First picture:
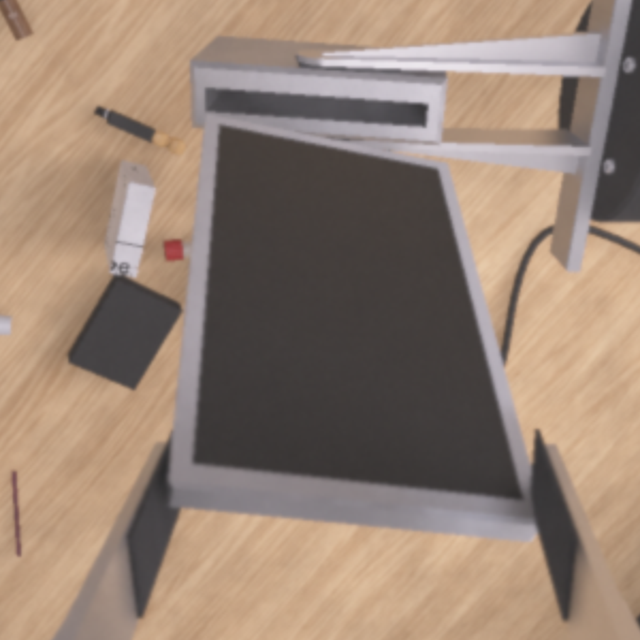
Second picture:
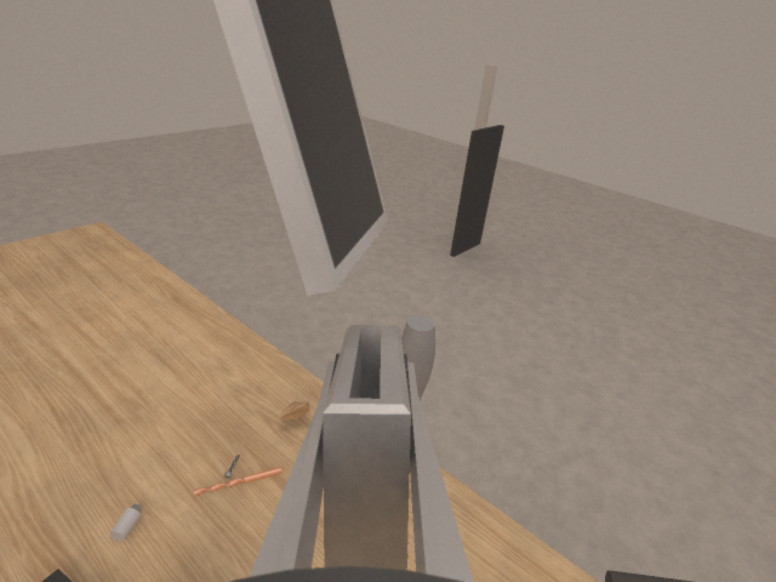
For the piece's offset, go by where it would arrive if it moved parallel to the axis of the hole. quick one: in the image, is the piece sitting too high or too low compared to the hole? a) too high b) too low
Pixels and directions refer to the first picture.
b
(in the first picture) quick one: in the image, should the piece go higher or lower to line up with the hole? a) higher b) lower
a
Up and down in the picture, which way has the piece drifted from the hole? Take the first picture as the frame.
Down
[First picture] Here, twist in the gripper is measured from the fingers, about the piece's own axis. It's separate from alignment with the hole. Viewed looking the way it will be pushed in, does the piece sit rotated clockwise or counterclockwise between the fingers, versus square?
clockwise
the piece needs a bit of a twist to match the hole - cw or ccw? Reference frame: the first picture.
ccw
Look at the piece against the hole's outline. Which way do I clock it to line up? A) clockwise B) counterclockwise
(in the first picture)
B
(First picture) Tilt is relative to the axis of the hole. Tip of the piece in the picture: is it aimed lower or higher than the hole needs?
higher
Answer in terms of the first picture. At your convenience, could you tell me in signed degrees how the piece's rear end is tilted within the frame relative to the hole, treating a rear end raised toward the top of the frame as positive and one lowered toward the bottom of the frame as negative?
-15°
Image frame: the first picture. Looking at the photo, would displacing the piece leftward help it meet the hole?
Yes
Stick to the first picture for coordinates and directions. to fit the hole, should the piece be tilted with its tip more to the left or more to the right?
right
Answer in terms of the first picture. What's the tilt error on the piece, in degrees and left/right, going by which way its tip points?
7° left
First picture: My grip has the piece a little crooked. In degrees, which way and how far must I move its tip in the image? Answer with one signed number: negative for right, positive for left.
-7°
